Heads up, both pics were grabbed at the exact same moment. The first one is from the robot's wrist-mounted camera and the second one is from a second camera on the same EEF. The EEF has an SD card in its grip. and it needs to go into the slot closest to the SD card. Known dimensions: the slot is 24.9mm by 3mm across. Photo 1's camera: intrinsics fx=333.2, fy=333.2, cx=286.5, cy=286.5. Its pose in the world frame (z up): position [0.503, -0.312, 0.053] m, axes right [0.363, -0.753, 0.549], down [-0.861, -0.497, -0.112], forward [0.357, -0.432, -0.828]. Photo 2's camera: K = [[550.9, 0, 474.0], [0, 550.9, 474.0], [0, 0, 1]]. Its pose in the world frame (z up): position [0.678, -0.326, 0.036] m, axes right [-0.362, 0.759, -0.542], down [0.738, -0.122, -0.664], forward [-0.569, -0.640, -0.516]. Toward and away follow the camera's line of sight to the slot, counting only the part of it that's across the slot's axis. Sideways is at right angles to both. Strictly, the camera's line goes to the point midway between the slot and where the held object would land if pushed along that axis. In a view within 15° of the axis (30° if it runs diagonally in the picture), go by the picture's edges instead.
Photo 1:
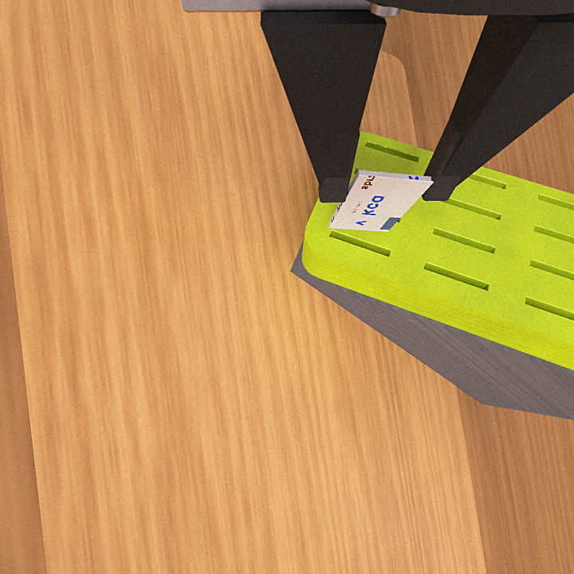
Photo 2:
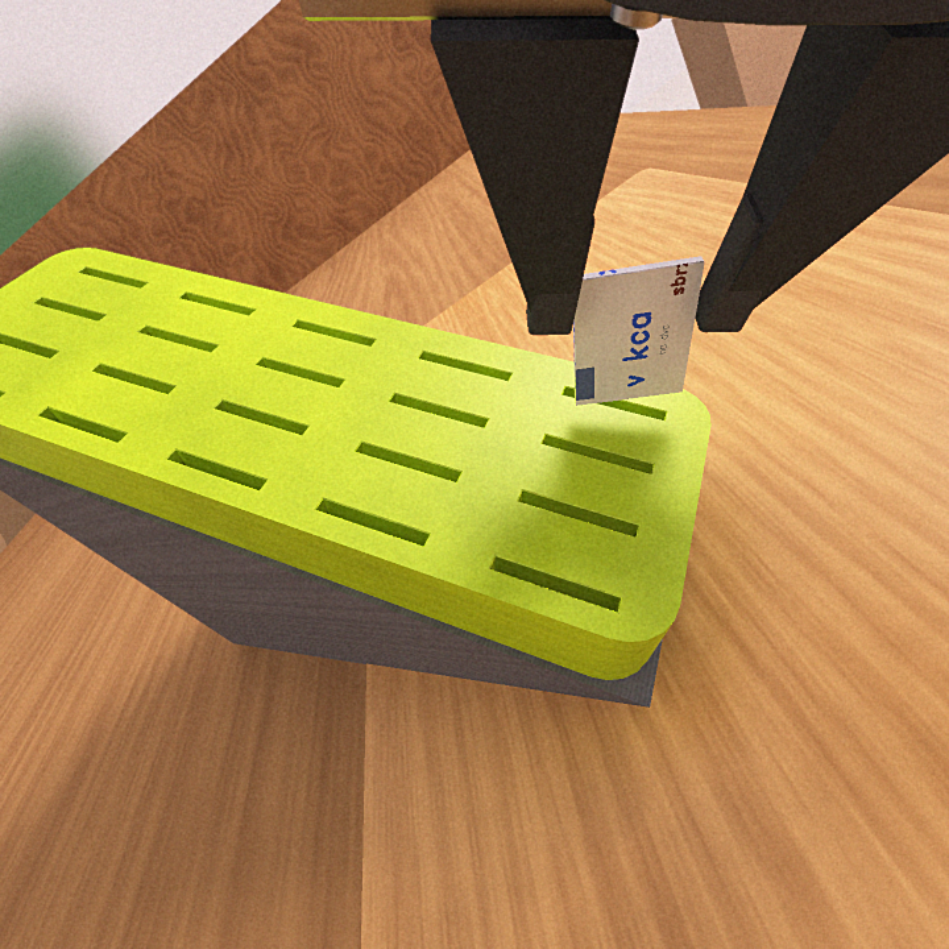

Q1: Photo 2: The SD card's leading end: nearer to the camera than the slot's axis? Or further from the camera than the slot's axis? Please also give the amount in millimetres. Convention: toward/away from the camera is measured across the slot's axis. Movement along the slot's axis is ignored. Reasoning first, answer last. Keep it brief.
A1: Photo 2: leading end at (627, 396), slot at (613, 402)
Photo 1: leading end at (358, 227), slot at (360, 243)
Let g be the gap along the axis, d the offset away from photo 2's camera, and s the offset to the right in photo 2
s ≈ 2.8 mm
In photo 2 it looks 2.1 mm out along the axis: 0.73 g + 0.68 d - 0.01 s = 2.1
In photo 1 it looks 5.1 mm out along the axis: 0.53 g - 0.84 d - 0.09 s = 5.1
Solving: g = 5.6 mm, d = -2.9 mm
=> nearer, 2.9 mm

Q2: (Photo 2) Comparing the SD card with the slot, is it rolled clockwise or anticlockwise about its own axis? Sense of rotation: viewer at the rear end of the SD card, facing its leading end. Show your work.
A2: Across its leading end, its midline runs from (575, 403) to (681, 389)
Matched to the slot, that would run from (576, 389) to (682, 403)
So it's rolled about 23° anticlockwise
=> anticlockwise

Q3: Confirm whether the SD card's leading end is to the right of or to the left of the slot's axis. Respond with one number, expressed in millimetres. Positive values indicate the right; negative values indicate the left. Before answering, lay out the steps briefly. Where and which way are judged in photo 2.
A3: Leading end at (627, 396), slot at (613, 402)
Gap along the axis ≈ 5.5 mm
Pushed straight in, it lands at (623, 413)
Its miss has a component of 11.9 px to the right
Scale that way ≈ 4.25 px/mm
Offset = 11.9 / 4.25 = 2.8 mm
=> 2.8

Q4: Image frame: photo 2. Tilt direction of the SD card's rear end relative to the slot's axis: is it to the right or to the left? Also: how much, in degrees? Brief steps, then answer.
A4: Leading end at (627, 396)
30 mm back along its center line: (636, 278)
If it were straight, that would be at (660, 280)
The difference has a component of 24.2 px to the left
At about 5.43 px/mm, that's 24.2 / 5.43 = 4.5 mm
Its rear end leans asin(4.5 / 30) = 9° that way, so its leading end points to the right
=> left, 9°
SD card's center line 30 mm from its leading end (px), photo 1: (393, 179)
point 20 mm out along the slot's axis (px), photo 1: (373, 214)
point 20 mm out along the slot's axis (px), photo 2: (631, 335)
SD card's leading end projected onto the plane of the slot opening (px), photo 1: (355, 235)

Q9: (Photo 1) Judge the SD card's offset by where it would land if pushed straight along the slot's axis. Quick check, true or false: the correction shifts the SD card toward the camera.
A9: True

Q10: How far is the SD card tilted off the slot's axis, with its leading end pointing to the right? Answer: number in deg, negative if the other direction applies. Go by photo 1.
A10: -9

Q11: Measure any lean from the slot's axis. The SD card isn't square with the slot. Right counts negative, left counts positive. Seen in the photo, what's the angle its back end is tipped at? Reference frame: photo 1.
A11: -9°
